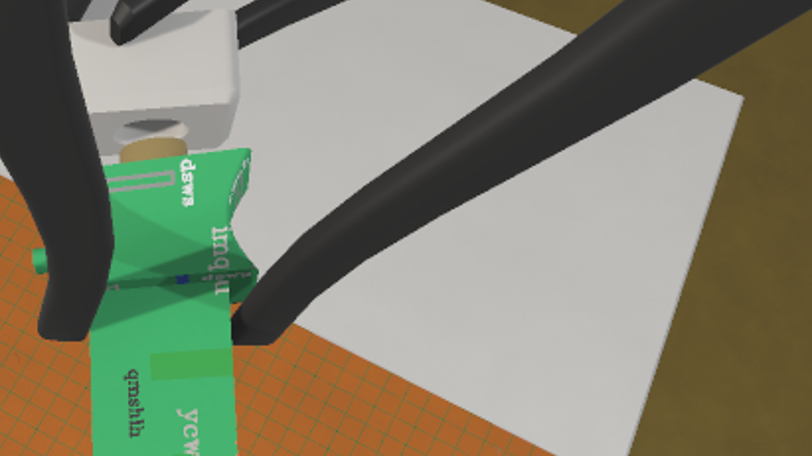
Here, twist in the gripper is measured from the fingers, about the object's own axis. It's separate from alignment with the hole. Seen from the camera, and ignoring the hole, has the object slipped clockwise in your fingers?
No
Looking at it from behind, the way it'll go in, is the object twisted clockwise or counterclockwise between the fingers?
counterclockwise
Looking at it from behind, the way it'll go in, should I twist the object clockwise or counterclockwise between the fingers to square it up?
clockwise
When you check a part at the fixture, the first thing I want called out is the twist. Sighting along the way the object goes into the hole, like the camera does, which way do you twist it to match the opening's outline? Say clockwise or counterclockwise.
clockwise
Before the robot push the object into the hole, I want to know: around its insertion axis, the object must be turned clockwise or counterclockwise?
Clockwise
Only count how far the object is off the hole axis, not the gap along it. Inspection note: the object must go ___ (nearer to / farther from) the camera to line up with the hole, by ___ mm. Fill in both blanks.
Farther from, 11.5 mm
